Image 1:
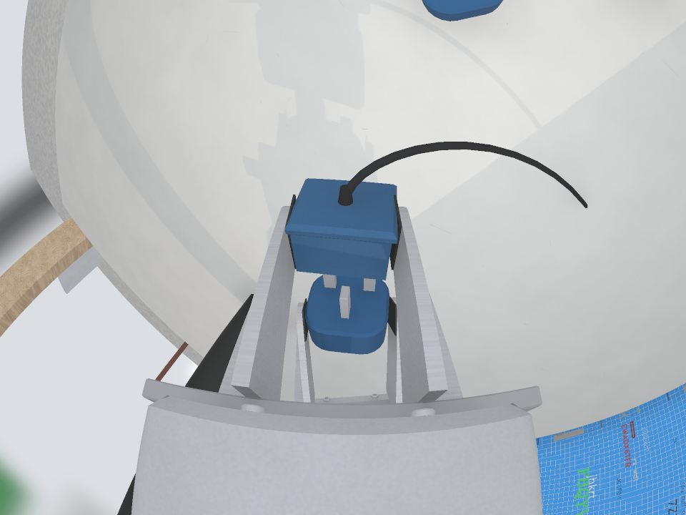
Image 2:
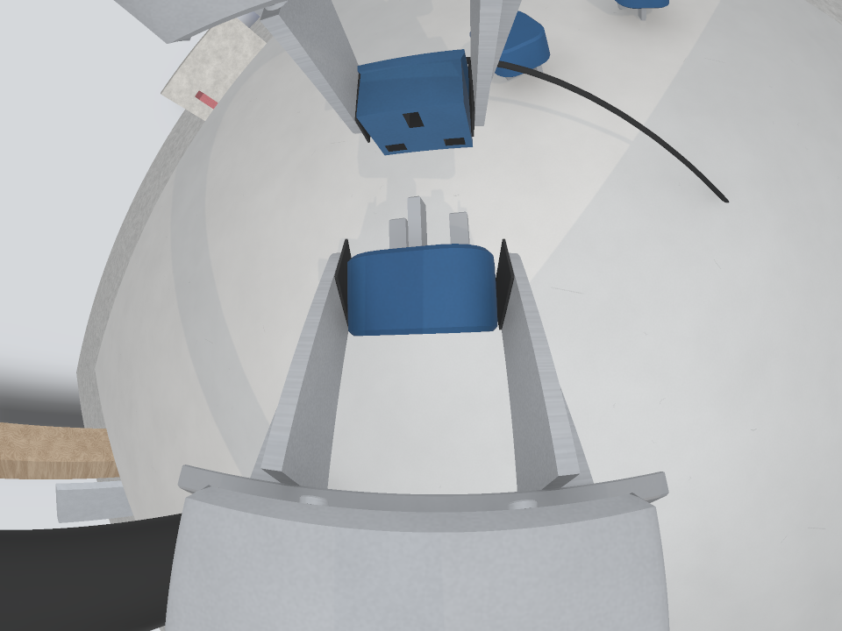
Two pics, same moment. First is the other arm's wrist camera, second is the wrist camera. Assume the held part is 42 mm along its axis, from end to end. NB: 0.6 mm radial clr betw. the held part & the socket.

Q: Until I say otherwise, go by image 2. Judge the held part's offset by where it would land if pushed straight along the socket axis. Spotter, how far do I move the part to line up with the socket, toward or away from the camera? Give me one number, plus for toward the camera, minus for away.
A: +5 mm
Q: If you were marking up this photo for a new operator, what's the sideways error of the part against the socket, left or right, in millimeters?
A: Right, 1 mm
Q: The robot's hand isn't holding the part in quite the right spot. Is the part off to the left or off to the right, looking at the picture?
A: It's off to the right.
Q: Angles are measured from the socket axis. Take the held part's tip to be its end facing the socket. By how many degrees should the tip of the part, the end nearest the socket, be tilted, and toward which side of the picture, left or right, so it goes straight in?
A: 2° to the right
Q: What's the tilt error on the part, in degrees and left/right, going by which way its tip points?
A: 2° left
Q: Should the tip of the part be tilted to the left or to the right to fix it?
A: The tip should be tilted to the right.
